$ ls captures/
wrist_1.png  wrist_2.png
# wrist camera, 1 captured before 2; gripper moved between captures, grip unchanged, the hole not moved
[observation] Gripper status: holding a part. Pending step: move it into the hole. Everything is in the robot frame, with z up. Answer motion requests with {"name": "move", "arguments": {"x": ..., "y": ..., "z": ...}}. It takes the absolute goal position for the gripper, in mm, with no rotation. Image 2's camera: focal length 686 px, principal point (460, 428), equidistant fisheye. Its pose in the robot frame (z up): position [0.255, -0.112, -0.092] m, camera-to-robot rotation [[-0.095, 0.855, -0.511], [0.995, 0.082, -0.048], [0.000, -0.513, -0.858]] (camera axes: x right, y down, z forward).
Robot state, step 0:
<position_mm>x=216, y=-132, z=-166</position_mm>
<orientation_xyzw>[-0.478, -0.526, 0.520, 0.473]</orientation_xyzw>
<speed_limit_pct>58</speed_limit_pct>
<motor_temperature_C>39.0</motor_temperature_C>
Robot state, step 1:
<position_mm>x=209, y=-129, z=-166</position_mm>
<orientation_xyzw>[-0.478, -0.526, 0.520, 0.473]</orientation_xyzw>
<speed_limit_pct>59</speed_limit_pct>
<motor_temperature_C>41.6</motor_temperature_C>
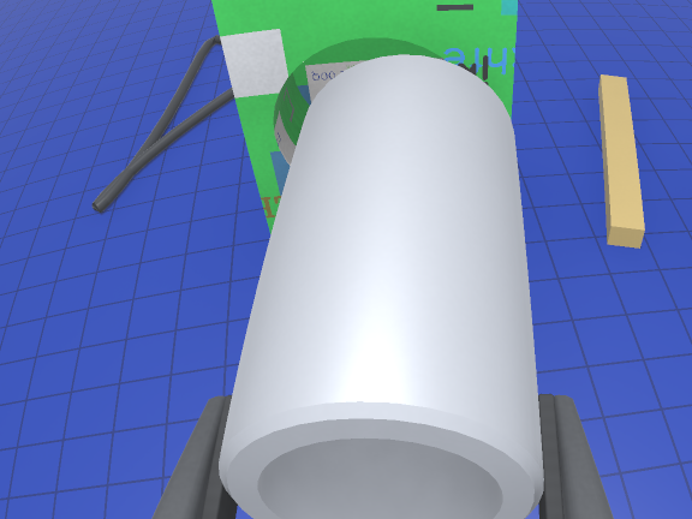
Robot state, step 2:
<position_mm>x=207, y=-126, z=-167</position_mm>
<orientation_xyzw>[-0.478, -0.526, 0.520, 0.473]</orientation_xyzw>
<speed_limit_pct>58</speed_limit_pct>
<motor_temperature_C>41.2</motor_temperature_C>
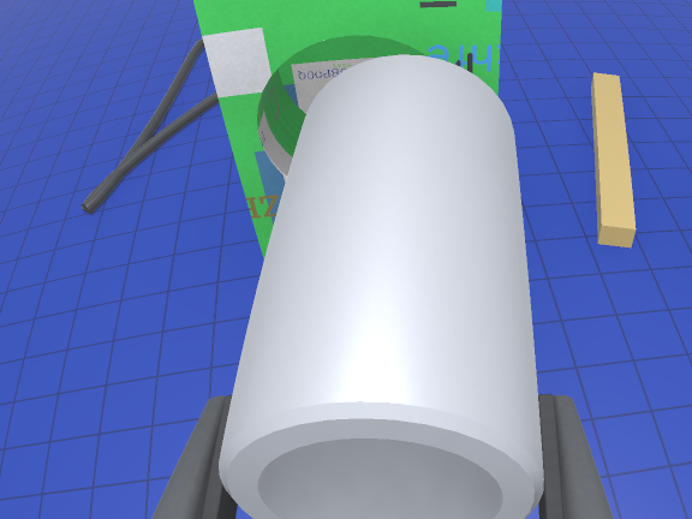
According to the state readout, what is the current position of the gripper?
x=207, y=-126, z=-167
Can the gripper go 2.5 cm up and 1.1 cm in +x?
{"name": "move", "arguments": {"x": 218, "y": -126, "z": -142}}
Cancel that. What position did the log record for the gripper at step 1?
x=209, y=-129, z=-166
